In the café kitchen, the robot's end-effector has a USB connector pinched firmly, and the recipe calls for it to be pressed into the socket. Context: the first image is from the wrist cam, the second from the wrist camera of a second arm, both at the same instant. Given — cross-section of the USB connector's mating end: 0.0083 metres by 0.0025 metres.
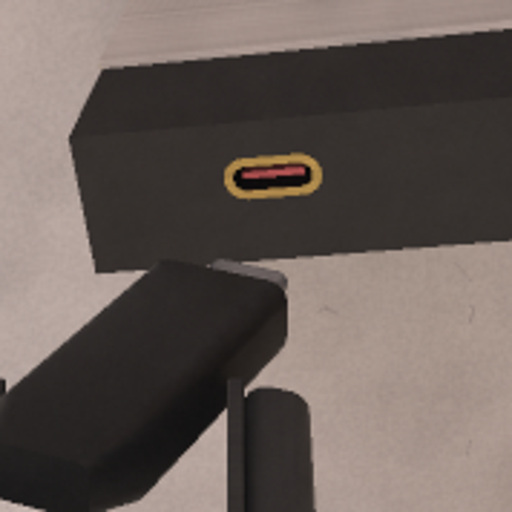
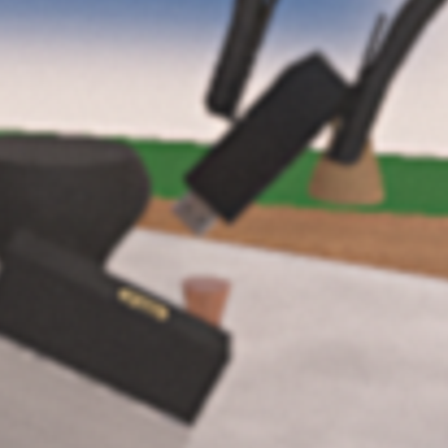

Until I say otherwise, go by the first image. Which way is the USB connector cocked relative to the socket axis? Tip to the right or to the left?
right
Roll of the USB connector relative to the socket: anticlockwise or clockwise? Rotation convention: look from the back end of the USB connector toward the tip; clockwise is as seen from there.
clockwise
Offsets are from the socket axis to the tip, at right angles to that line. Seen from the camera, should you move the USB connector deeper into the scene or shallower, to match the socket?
Shallower
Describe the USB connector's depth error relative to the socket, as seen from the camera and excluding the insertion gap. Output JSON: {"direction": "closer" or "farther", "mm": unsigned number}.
{"direction": "farther", "mm": 1.2}
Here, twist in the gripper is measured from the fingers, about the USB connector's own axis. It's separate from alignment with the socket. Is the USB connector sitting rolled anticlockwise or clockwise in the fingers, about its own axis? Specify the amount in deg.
clockwise, 2 degrees
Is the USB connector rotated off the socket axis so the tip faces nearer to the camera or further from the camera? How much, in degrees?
further, 1 degree
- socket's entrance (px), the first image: (272, 176)
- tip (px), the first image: (250, 275)
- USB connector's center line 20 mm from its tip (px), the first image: (162, 359)
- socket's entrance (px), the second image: (143, 303)
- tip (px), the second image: (185, 223)
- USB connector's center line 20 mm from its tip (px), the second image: (251, 155)
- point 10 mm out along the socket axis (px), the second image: (164, 262)
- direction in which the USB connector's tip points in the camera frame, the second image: [-0.66, 0.62, 0.43]
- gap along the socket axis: 19.1 mm
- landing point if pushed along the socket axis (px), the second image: (144, 301)
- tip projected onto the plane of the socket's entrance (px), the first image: (273, 187)
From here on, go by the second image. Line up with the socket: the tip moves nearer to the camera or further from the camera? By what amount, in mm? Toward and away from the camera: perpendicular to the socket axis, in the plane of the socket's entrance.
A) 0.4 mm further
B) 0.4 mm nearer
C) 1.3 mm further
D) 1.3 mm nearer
D
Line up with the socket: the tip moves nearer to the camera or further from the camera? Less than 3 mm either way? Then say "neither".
neither
